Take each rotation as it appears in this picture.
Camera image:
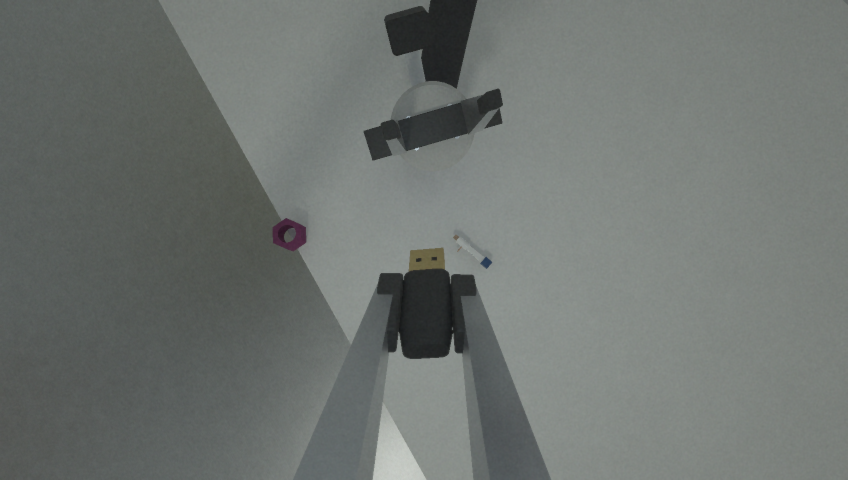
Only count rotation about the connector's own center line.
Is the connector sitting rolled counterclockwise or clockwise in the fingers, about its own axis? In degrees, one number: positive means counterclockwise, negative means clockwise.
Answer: 8
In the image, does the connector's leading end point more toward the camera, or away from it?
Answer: away
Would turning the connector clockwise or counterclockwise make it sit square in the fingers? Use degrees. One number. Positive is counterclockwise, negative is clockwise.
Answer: -8
